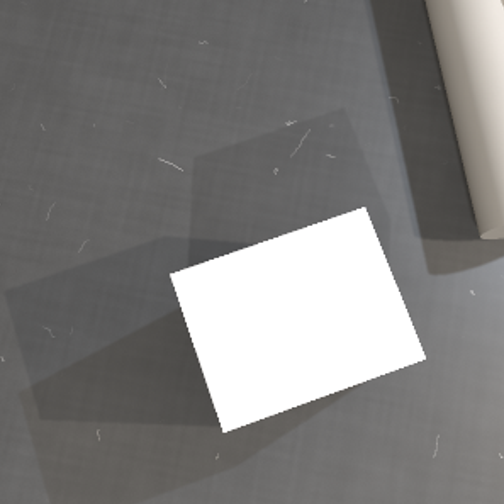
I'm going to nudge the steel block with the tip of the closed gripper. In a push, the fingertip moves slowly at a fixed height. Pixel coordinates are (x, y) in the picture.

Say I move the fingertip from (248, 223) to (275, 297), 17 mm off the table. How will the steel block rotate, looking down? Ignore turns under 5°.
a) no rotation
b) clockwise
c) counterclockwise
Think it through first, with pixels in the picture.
In the picture, it goes mostly down.
The center of mass is at (289, 327). Projected to the push's height, it's at (287, 331).
The push's line passes through the center of mass.
Pushing down, through the center of mass, slides it with almost no turn.
Answer: a
